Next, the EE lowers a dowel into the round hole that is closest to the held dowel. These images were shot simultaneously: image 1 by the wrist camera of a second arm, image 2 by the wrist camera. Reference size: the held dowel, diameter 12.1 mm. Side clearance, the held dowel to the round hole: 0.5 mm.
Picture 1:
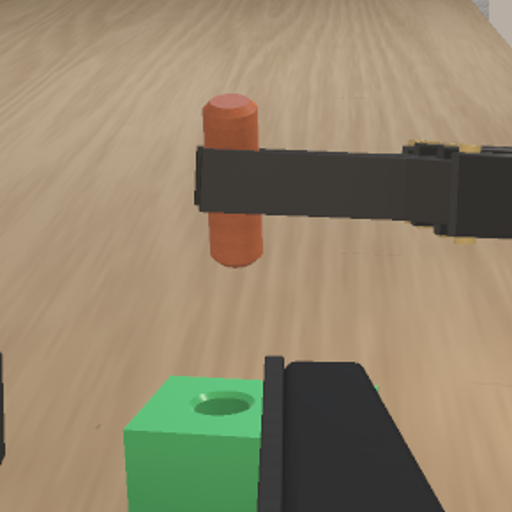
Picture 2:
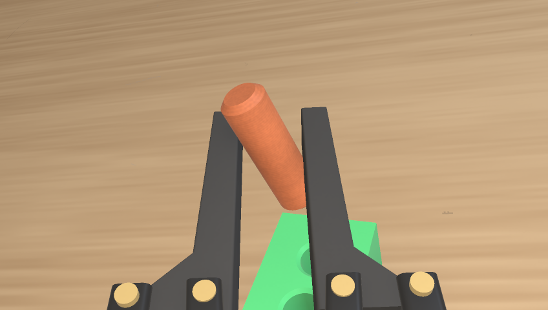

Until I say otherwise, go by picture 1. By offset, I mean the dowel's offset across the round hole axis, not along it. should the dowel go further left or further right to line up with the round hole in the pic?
further left
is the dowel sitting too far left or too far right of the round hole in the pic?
too far right
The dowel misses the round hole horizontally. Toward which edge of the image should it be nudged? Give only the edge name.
left
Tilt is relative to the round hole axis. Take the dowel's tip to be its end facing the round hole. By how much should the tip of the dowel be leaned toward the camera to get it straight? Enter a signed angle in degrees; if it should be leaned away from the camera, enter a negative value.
12°
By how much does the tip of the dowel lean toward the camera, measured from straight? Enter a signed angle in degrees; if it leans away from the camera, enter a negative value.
-12°
